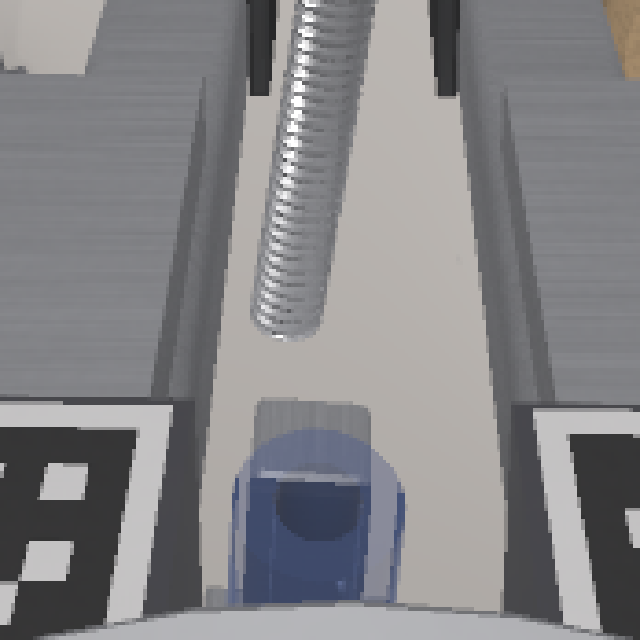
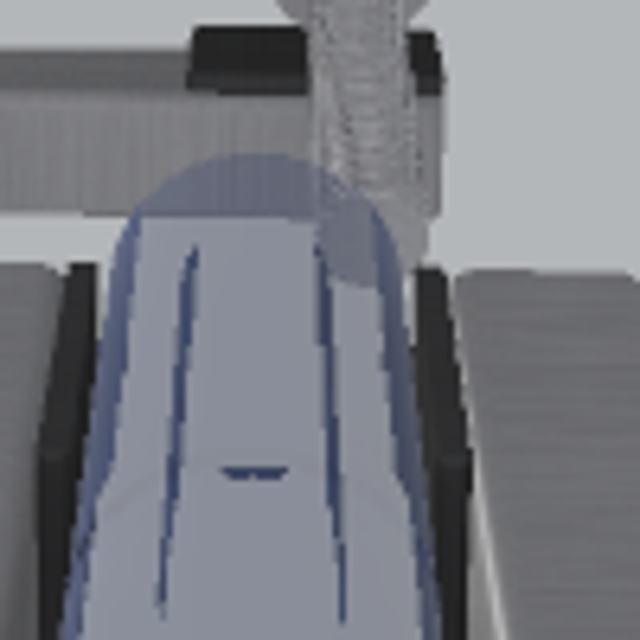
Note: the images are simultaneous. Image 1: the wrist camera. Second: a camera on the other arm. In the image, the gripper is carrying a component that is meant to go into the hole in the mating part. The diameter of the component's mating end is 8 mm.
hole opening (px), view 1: (318, 501)
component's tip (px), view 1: (285, 315)
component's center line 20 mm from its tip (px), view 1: (310, 159)
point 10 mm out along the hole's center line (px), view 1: (324, 426)
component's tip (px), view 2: (372, 242)
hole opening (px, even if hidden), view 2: (255, 287)
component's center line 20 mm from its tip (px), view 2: (362, 108)
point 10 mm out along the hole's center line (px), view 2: (256, 217)
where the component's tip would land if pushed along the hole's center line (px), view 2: (382, 357)
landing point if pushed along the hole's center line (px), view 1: (277, 434)

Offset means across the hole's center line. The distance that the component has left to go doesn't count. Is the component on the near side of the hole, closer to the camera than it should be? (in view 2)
No

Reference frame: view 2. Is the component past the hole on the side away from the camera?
Yes

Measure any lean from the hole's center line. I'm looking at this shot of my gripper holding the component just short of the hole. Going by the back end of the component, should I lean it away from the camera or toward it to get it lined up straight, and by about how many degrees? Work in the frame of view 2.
Away from the camera, 4°

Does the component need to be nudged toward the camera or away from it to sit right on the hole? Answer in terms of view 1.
Toward it

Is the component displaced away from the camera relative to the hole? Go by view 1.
Yes
